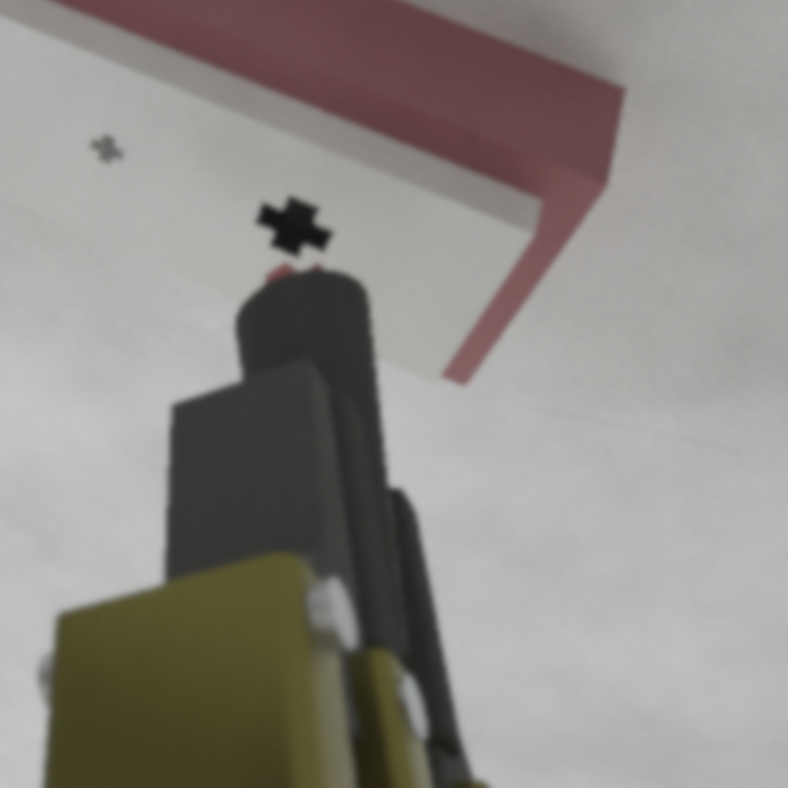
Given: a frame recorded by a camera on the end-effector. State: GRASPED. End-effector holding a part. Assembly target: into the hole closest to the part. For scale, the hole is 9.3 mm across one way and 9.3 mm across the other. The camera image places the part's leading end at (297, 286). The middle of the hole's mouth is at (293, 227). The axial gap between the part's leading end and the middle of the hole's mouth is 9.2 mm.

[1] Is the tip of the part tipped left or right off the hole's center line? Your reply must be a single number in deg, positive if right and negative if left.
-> -21
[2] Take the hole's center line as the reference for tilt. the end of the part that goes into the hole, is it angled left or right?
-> left
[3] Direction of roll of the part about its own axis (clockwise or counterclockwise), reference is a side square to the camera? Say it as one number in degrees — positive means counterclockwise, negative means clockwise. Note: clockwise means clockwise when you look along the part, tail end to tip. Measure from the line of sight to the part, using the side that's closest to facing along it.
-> 31
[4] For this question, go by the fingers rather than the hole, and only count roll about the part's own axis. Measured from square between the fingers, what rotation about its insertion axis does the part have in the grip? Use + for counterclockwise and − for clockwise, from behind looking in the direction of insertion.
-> 14°
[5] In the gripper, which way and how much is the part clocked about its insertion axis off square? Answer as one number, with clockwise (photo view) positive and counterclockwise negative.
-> -14°
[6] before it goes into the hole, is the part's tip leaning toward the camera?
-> no
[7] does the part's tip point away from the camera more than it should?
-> yes
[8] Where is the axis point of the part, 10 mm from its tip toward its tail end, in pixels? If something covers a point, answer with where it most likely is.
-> (305, 347)
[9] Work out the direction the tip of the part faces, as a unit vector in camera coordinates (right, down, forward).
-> [0.00, -0.72, 0.69]
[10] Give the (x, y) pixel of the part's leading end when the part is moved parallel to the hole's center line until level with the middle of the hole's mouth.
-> (318, 237)
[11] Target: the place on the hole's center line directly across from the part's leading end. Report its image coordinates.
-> (271, 276)
